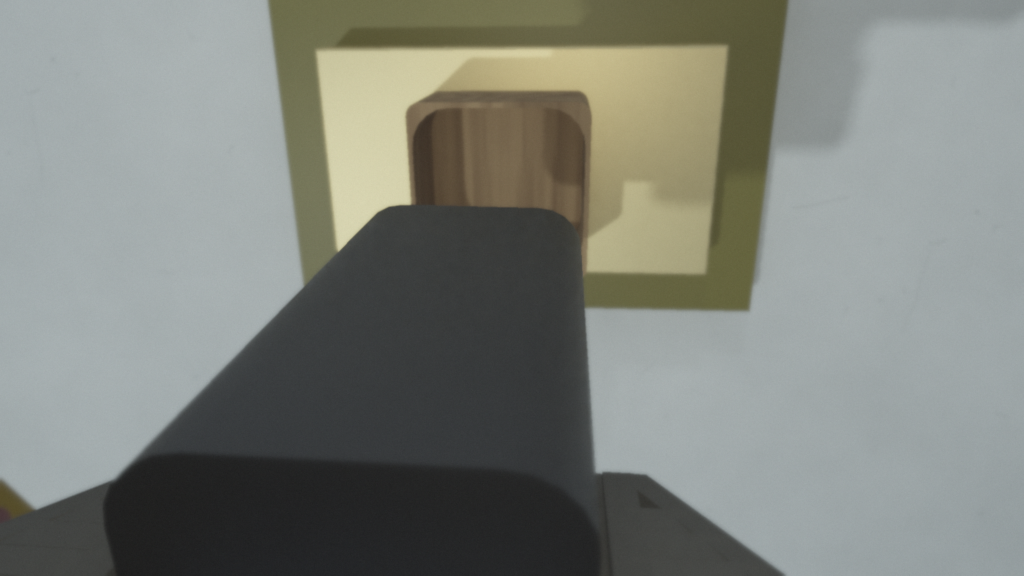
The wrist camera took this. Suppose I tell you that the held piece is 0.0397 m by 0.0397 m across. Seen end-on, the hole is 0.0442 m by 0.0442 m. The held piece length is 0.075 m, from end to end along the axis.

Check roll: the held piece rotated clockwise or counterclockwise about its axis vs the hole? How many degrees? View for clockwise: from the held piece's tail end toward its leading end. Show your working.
Across its leading end, its midline runs from [366, 306] to [578, 313]
Matched to the hole, that would run from [367, 307] to [578, 312]
So it's rolled about 1° clockwise
Answer: clockwise, 1 degree
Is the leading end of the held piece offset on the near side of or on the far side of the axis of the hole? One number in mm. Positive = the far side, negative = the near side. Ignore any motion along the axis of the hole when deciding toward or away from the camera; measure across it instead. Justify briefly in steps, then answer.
Leading end at [471, 309], hole at [498, 194]
Gap along the axis ≈ 57.7 mm
Pushed straight in, it lands at [499, 224]
Its miss has a component of 27.4 px to the far side
Scale that way ≈ 3.69 px/mm
Offset = 27.4 / 3.69 = 7.4 mm
Answer: 7.4
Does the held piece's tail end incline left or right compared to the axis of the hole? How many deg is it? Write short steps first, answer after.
Leading end at [471, 309]
50 mm back along its center line: [417, 474]
If it were straight, that would be at [417, 474]
The difference has a component of 0.0 px right
At about 8.41 px/mm, that's 0.0 / 8.41 = 0.0 mm
Its tail end leans asin(0.0 / 50) = 0° that way
Answer: 0 degrees
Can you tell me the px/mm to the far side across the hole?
3.7
